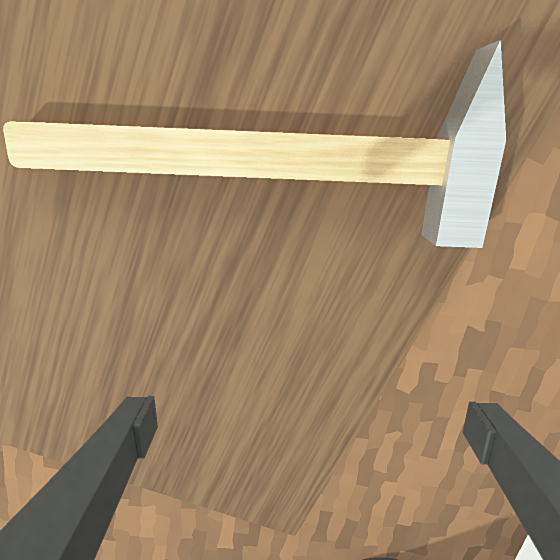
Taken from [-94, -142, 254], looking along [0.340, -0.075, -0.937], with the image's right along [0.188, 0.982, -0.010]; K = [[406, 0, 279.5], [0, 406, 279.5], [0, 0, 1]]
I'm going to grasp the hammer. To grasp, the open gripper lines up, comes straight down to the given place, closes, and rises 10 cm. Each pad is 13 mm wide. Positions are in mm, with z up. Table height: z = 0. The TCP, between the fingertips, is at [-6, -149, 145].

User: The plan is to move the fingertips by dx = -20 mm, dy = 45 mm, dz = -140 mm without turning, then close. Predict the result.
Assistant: A finger hits the hammer on the way in.

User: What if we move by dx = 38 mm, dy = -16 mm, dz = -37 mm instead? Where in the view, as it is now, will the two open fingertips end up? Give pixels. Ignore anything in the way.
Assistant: [170, 432] and [396, 436]

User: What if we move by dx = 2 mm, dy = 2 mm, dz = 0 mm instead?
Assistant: [164, 415] and [471, 421]

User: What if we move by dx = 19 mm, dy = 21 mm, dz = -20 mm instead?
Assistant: [239, 410] and [501, 414]

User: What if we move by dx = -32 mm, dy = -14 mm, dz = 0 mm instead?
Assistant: [81, 332] and [414, 338]

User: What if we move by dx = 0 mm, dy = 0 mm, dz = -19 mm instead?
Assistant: [171, 379] and [444, 383]

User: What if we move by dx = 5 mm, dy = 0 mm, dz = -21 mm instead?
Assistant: [176, 384] and [441, 389]

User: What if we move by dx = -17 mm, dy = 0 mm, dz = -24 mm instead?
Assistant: [162, 332] and [436, 336]
